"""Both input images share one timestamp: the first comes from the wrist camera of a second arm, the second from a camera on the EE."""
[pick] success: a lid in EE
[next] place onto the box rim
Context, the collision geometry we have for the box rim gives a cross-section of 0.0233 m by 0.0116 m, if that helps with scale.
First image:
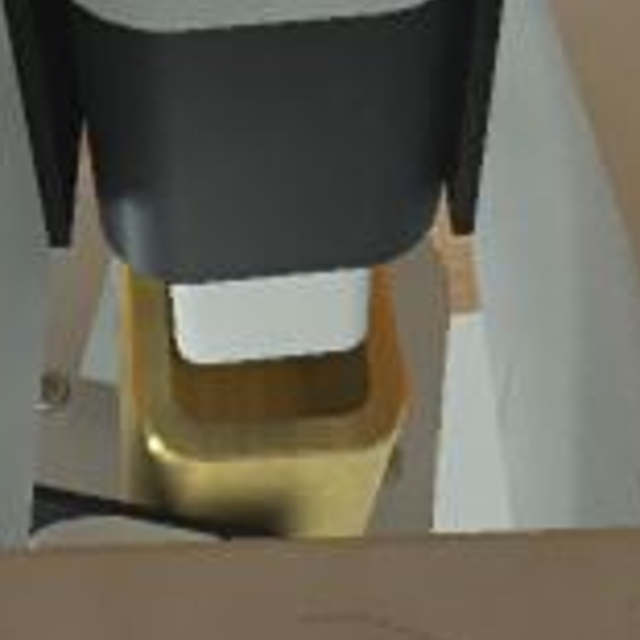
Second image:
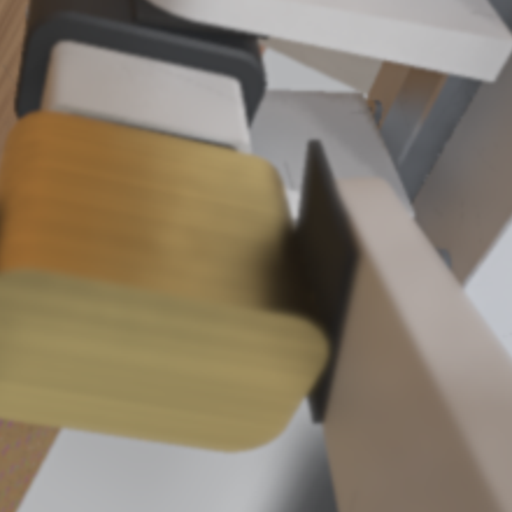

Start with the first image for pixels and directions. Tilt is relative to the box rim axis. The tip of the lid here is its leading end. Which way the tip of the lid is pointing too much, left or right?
It points too much to the right.
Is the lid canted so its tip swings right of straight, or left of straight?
Right
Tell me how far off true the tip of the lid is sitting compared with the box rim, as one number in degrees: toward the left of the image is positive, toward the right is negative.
-6°
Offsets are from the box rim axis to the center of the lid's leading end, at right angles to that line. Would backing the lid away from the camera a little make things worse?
Yes
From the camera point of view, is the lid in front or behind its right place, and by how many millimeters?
Behind, 1 mm
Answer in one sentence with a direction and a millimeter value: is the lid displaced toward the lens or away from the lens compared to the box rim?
It is displaced 1 mm away from the lens.
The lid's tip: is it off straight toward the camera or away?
Toward, by 2°.
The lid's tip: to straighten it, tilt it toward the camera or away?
Away, by 2°.
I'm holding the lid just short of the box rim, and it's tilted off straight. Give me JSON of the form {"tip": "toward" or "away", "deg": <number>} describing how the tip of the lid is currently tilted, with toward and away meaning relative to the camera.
{"tip": "toward", "deg": 2}
